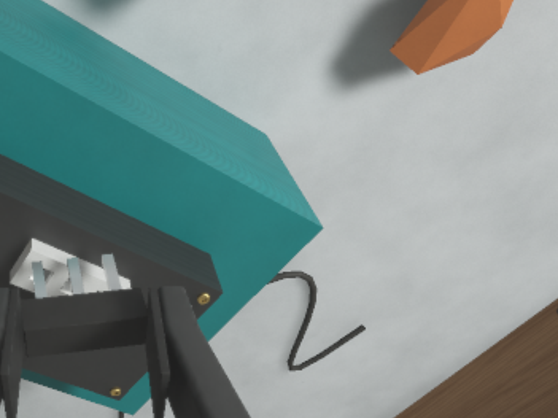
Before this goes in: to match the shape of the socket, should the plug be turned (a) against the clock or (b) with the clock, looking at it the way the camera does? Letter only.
b
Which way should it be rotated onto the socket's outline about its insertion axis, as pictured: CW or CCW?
CW
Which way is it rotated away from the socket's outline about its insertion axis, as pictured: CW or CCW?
CCW
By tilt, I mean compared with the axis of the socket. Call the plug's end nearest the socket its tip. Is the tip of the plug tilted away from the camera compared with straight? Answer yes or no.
no
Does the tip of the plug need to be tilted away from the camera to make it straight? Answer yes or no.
yes
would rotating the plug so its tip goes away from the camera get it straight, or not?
yes
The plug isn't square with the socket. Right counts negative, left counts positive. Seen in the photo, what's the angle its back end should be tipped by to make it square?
5.5°
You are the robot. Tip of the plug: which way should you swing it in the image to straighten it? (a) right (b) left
a
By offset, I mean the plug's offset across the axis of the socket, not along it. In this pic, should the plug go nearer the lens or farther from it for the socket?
Farther
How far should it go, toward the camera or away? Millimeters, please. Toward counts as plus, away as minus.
-14 mm
